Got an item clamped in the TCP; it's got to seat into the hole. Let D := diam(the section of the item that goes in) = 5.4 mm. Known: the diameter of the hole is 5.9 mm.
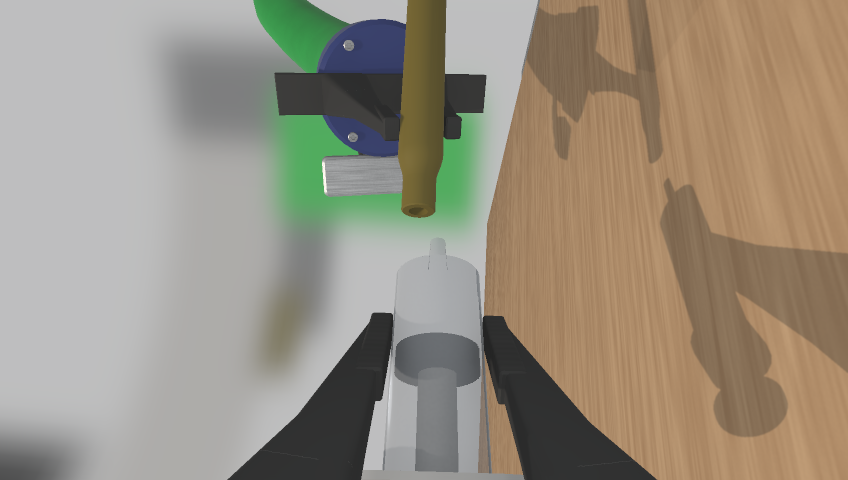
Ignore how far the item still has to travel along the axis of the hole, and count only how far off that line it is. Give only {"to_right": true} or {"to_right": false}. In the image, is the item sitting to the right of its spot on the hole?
{"to_right": true}
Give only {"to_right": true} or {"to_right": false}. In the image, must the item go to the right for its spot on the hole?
{"to_right": false}
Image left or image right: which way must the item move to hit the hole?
Image left
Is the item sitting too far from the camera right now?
No
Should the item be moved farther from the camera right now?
Yes
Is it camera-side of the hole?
Yes.
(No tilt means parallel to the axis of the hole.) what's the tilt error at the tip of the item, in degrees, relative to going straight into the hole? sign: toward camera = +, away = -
-16.8°
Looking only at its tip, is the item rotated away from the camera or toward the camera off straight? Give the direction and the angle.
Away from the camera, 16.8°
